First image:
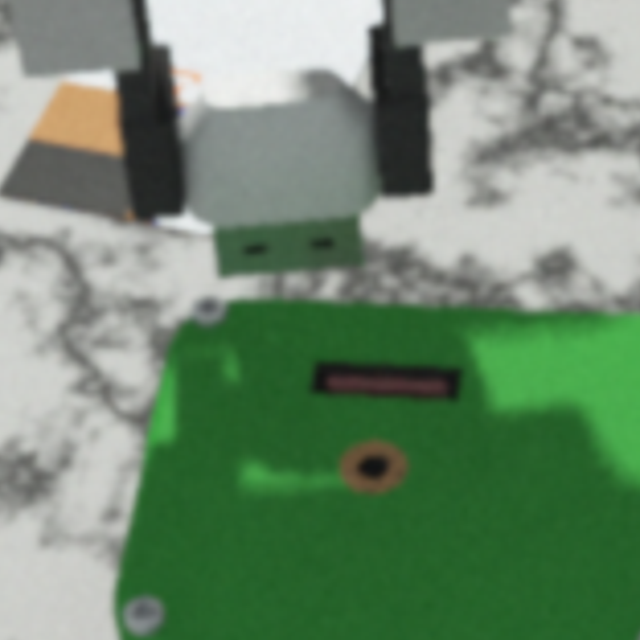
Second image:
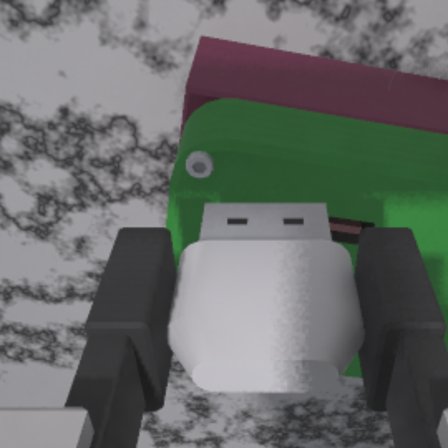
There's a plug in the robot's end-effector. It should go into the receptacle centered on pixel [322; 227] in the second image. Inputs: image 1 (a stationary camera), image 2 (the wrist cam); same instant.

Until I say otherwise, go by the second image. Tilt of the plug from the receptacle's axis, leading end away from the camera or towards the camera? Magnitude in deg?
0°

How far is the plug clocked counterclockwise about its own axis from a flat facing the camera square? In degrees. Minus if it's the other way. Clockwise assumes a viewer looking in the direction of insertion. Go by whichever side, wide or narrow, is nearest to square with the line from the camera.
0

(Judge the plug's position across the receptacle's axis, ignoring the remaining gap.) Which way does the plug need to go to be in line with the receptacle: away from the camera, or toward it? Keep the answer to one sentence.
It needs to go away from the camera.

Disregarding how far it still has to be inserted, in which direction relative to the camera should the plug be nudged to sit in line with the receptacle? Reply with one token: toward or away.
away

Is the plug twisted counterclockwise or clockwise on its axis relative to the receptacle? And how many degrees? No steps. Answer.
11° counterclockwise

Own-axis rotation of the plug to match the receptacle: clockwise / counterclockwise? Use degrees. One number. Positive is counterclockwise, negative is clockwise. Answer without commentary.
-11

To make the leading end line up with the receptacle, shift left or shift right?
right

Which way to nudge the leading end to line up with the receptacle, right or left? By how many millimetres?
10.7 mm right
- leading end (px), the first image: (290, 258)
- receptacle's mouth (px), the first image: (386, 380)
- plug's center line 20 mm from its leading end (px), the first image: (279, 155)
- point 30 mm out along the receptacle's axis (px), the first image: (375, 229)
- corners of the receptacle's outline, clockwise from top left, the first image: (314, 360), (463, 367), (459, 401), (309, 394)
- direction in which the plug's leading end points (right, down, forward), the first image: [0.05, 0.70, 0.71]
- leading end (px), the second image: (265, 215)
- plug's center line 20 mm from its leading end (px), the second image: (265, 301)
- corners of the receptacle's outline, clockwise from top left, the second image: (276, 208), (375, 223), (366, 246), (270, 232)
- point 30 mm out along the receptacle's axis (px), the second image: (339, 344)
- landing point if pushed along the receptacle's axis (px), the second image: (265, 175)
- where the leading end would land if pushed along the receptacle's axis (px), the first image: (296, 321)
